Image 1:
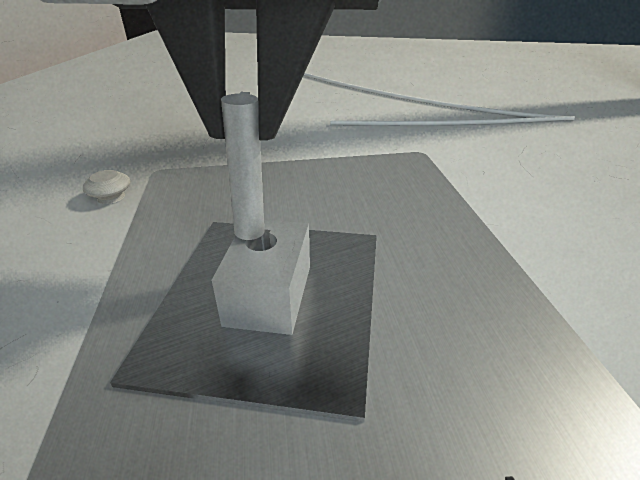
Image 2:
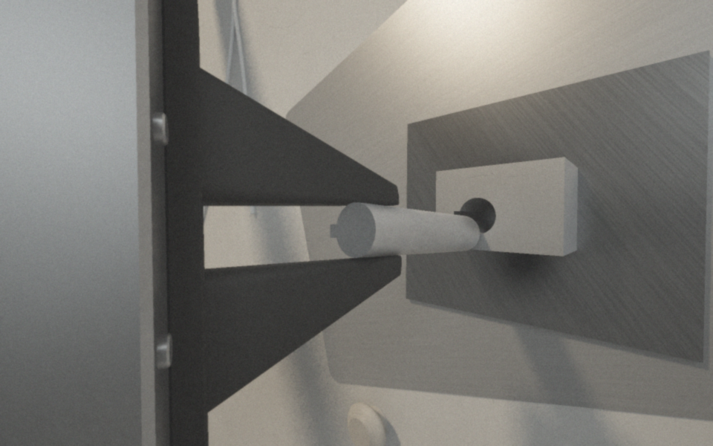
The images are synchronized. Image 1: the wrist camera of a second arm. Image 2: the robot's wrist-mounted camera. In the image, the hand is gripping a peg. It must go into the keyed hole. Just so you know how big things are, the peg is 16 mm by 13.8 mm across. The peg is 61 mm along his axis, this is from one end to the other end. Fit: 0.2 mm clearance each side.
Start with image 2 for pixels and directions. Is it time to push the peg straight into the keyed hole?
No. Tilt the peg's back end 2.5° down in the image, pivoting on its tip. Twist it 3.4° clockwise, as seen from its back end. Move the peg 6.6 mm up in the image and 5.4 mm towards the camera. Then push it straight in.
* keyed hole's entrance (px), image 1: (261, 241)
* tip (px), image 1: (249, 231)
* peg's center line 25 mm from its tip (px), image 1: (246, 183)
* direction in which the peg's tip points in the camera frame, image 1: [-0.04, 0.82, 0.58]
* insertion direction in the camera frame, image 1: [0.01, 0.81, 0.58]
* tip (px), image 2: (462, 233)
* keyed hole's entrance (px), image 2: (476, 216)
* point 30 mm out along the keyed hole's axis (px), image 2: (438, 214)
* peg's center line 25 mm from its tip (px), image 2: (429, 232)
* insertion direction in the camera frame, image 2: [0.68, 0.00, 0.73]
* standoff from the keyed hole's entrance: 1.4 mm
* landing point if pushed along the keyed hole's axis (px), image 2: (463, 233)
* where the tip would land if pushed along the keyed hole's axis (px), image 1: (249, 233)

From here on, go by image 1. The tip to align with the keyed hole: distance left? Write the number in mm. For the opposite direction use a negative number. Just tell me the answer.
-4.7
